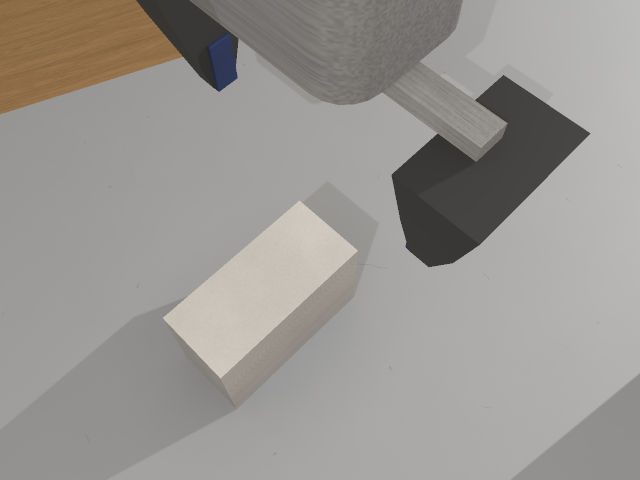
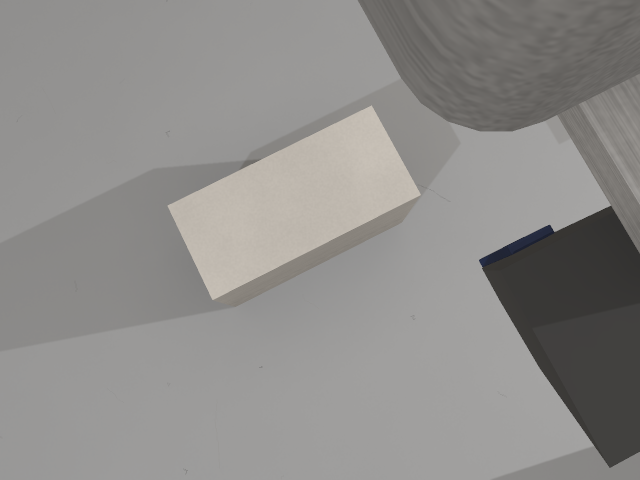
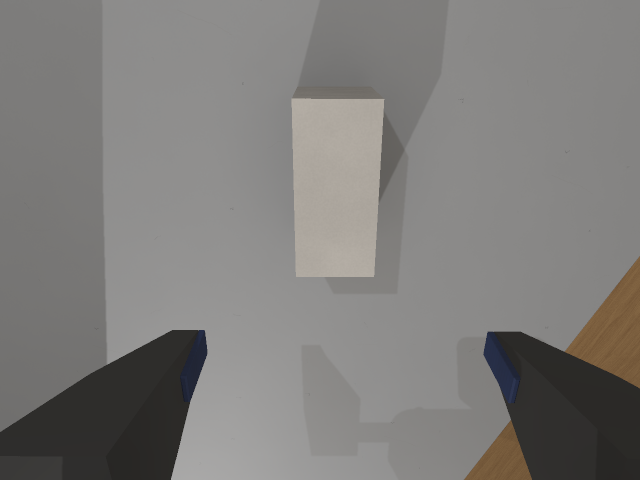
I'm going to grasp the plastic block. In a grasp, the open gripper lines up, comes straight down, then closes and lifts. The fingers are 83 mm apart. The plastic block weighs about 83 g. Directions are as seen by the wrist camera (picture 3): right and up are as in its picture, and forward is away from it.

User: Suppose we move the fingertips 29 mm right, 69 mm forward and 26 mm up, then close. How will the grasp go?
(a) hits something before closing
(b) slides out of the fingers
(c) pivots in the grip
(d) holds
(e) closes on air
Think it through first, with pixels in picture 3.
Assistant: Open fingertips: (309, 249) and (493, 250)
Their height above the table: 18 mm
Way in: a finger hits the plastic block at (304, 276).
Answer: a

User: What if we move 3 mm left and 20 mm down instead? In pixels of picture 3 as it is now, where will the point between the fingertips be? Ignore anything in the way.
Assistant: (336, 410)

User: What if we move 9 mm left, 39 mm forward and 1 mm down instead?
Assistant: (316, 320)

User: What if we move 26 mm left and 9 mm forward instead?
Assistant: (263, 335)
